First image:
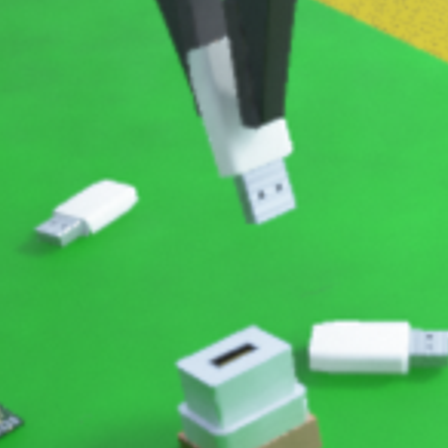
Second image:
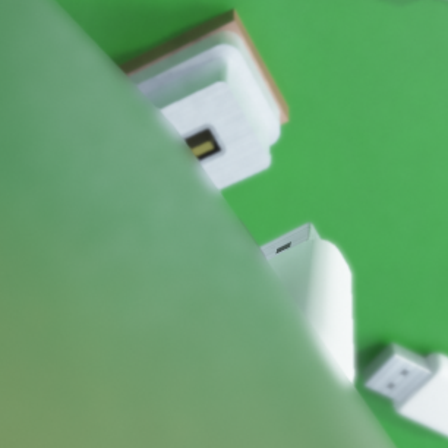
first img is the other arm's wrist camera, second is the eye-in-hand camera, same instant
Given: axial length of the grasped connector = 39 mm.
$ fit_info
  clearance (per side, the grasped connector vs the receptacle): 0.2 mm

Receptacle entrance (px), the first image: [233, 355]
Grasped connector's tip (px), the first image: [271, 216]
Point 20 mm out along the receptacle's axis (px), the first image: [220, 282]
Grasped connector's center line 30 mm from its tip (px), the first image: [233, 84]
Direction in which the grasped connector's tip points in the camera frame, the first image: [0.29, 0.87, 0.39]
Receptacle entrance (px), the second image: [183, 154]
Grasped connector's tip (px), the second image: [277, 257]
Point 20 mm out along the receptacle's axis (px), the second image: [171, 215]
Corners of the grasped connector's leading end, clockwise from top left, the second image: [227, 263], [310, 220], [328, 251], [245, 292]
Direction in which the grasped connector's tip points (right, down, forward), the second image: [0.11, -0.20, 0.97]
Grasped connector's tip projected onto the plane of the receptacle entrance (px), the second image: [272, 146]
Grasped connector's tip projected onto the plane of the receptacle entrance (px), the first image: [289, 340]
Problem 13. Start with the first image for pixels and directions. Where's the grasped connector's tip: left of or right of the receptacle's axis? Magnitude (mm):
Right, 14 mm
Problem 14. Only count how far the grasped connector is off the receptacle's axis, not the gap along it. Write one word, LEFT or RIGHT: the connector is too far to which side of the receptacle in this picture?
RIGHT
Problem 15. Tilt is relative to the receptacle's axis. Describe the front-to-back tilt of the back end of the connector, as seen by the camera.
Leaning away from the camera
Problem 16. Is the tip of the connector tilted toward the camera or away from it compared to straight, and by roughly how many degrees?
Toward the camera, 12°
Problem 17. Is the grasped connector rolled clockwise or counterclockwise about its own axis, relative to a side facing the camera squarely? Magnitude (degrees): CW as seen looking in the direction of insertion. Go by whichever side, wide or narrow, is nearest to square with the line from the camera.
Can't tell exactly from this view: probably between 19° counterclockwise and 48° counterclockwise. A closer look or another angle would help.
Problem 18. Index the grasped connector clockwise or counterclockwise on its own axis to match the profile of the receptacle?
Clockwise
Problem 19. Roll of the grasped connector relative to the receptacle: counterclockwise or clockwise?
Counterclockwise
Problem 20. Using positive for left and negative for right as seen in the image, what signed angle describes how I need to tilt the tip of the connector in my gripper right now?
7°
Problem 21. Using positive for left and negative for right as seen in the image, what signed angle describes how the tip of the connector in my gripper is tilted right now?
-7°
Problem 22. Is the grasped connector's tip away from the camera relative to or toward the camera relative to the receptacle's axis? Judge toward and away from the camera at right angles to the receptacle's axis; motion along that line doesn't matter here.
Away
